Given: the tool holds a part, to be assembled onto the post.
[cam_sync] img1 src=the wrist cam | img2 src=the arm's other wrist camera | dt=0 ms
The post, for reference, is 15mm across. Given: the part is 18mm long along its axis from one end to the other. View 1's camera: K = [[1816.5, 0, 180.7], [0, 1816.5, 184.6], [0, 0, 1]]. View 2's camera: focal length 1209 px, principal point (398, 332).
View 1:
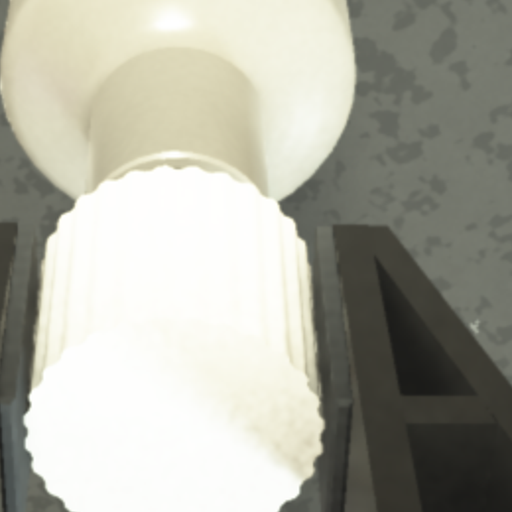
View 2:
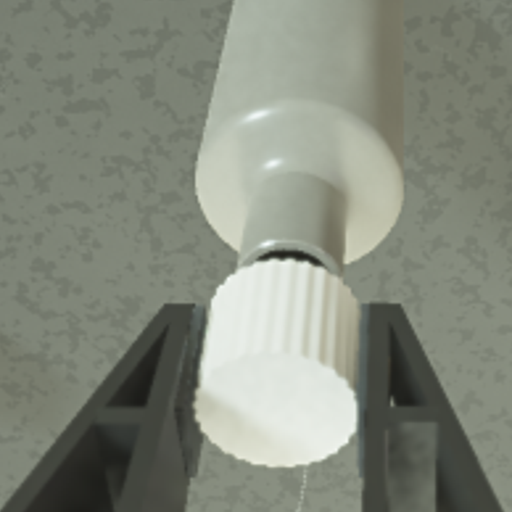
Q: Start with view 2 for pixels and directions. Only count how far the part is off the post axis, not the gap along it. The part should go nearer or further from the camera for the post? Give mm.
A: Nearer, 0.6 mm.
